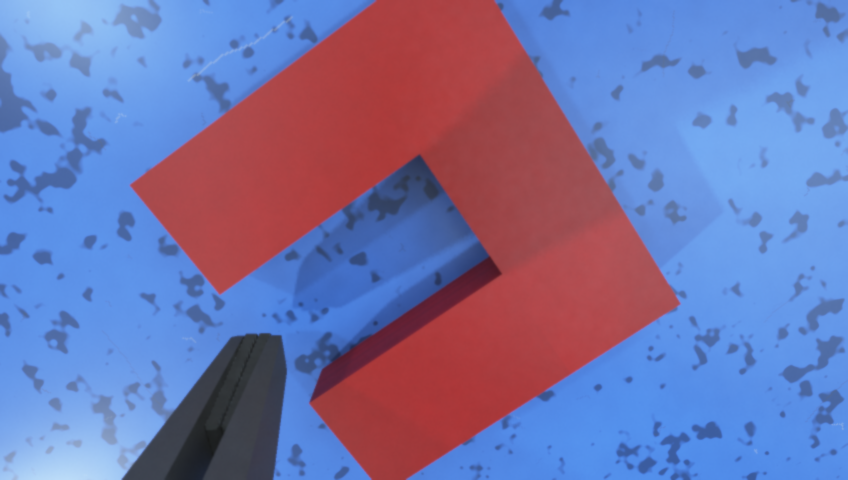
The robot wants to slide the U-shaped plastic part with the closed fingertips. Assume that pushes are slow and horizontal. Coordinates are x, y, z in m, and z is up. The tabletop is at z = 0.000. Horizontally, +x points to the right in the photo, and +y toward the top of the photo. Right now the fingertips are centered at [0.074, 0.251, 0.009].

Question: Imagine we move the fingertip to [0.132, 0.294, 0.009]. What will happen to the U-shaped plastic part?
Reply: It slides along with almost no turn.
